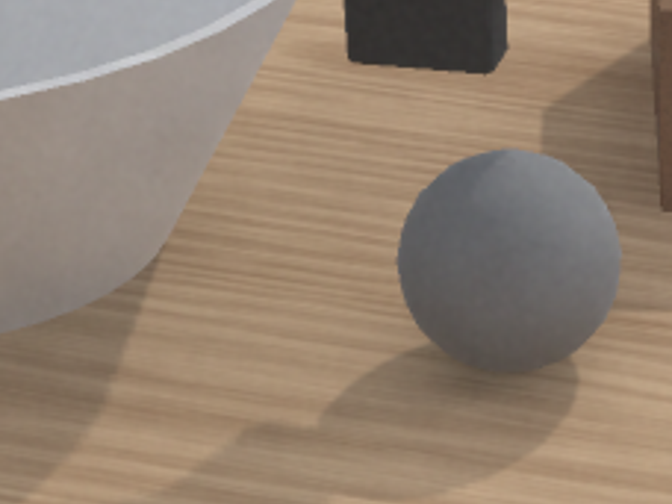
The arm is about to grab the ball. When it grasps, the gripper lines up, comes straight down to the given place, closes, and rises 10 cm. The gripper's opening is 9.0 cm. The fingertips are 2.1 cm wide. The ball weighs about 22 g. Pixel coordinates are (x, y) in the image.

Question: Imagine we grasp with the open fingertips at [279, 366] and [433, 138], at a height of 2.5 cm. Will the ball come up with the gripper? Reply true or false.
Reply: false
